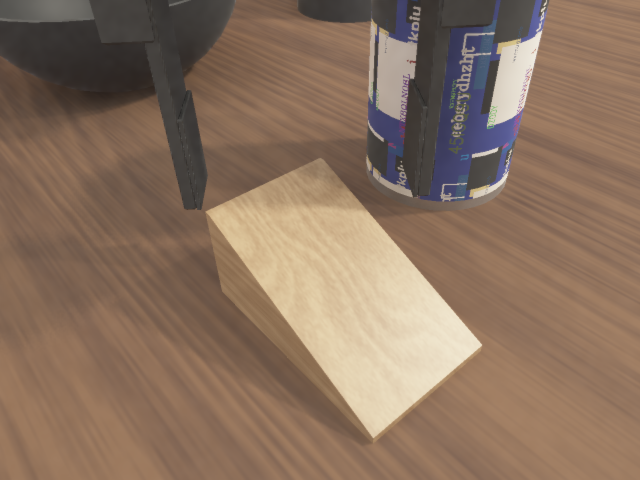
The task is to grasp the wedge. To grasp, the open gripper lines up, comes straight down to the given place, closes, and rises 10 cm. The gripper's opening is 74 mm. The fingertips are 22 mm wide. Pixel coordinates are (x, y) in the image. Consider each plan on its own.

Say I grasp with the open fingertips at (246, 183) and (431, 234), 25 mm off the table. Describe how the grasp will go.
It slips out of the fingers as they lift.

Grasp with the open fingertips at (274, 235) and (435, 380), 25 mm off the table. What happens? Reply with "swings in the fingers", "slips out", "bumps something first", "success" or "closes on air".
bumps something first
